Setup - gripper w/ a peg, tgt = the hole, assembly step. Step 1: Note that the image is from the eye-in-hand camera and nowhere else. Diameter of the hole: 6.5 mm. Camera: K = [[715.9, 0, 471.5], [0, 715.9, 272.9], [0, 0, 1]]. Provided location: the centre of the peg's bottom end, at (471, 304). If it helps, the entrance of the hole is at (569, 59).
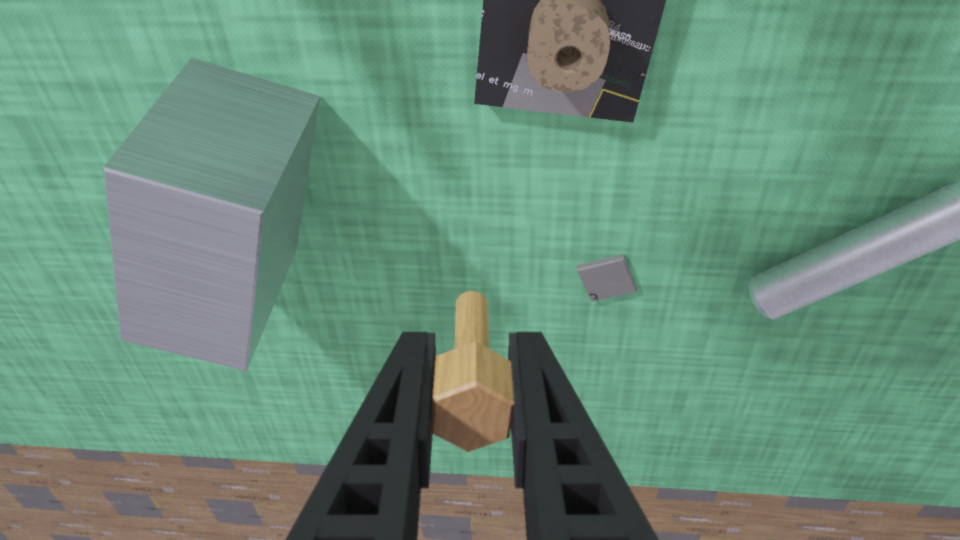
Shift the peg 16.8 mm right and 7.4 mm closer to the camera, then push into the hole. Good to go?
Not yet. Tilt the peg's tail end 5° left and 14° farther from the camera, pivoting on its tip. Then make that move, and slide it straight in.
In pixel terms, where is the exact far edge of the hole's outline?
(567, 71)
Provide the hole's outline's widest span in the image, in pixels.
26 px
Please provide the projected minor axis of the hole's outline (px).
23 px
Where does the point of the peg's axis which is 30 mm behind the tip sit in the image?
(471, 414)
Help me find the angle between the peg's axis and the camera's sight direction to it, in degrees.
32°
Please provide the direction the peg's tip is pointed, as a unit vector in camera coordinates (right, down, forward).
[0.00, -0.49, 0.87]
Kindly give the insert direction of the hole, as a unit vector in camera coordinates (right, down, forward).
[0.10, -0.69, 0.72]
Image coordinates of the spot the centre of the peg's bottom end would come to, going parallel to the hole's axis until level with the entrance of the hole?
(501, 82)
